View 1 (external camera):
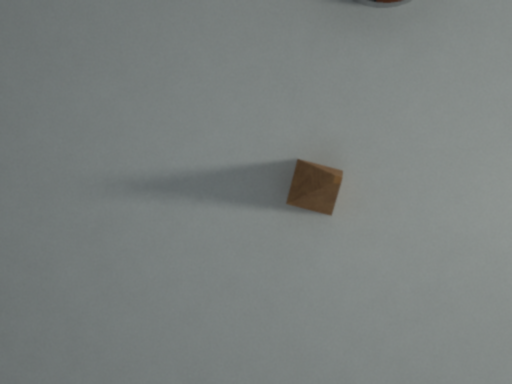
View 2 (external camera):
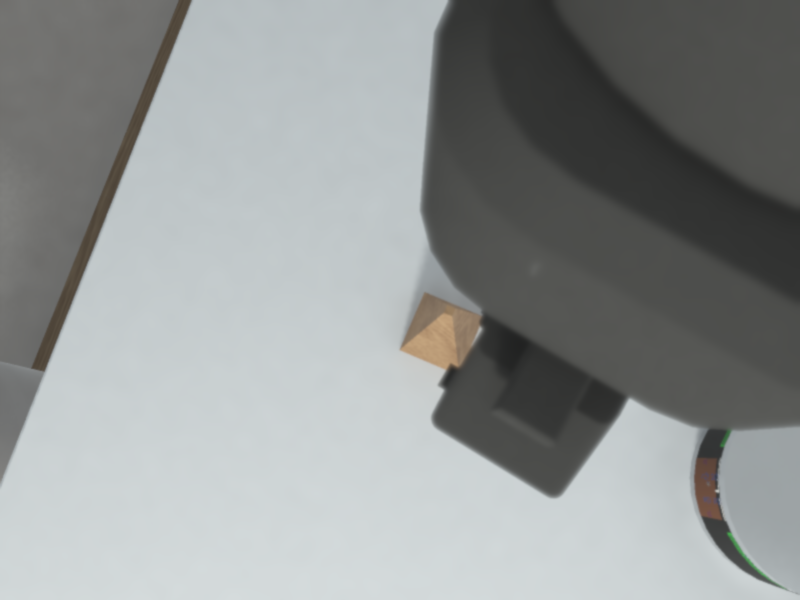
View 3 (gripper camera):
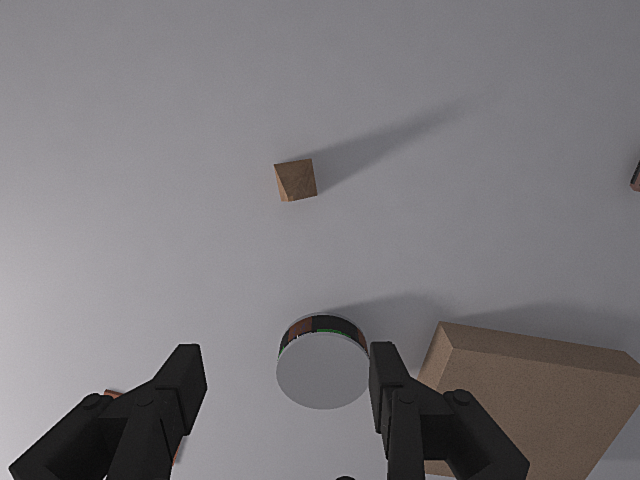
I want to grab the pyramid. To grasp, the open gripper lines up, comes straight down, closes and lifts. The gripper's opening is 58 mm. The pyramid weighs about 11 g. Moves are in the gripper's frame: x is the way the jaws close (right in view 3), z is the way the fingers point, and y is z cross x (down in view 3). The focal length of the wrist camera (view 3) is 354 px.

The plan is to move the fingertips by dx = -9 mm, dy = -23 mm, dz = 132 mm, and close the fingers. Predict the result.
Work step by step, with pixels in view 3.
Open fingertips: [245, 199] and [332, 197]
Their height above the table: 51 mm
Way in: clear.
The fingers overlap it by 3 mm from their tips.
Width at the pads: 5 mm
Once gripped, the pads press on it about 15° from head-on.
Weight: about 11 g
Center of mass: [294, 184], 0 mm horizontally from the middle of where it's gripped
The pads can hold that.
Answer: It's held firmly, and lifts cleanly.
